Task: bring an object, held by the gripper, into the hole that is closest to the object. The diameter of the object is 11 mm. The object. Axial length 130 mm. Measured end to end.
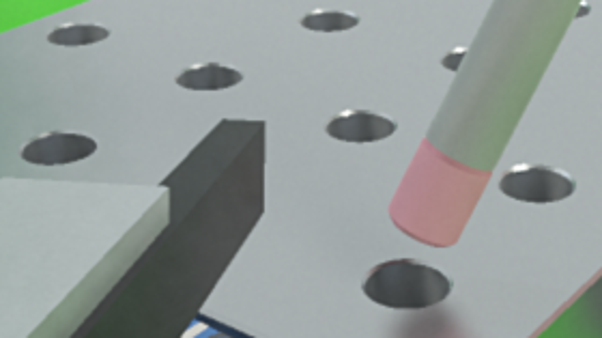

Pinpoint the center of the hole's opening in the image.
(407, 283)

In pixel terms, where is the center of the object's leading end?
(419, 230)

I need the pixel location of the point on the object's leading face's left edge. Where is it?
(390, 217)

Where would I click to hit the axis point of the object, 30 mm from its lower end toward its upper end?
(515, 43)

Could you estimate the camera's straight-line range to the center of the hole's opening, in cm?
19.1 cm

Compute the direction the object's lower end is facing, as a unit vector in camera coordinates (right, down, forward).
[-0.45, 0.87, 0.19]

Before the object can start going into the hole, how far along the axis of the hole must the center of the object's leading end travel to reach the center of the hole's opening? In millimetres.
8.0 mm

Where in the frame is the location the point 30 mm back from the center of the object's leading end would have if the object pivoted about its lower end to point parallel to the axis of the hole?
(421, 33)

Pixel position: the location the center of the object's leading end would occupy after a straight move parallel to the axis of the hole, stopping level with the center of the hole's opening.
(419, 278)

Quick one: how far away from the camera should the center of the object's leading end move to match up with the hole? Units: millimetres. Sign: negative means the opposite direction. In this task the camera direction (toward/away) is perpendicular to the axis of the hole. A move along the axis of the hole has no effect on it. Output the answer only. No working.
-1.2

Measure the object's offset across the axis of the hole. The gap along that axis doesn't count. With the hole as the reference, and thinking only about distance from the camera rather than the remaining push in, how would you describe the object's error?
Further from the camera than the target

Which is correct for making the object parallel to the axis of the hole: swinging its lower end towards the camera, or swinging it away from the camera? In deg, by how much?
away, 9°

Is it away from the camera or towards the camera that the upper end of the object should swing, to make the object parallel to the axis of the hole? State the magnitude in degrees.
towards, 9°

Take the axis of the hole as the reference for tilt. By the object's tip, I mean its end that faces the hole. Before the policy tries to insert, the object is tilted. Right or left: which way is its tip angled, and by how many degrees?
Left, 25 degrees

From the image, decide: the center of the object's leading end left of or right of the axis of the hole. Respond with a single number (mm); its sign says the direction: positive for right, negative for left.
1.7

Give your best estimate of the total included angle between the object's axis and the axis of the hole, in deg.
27°
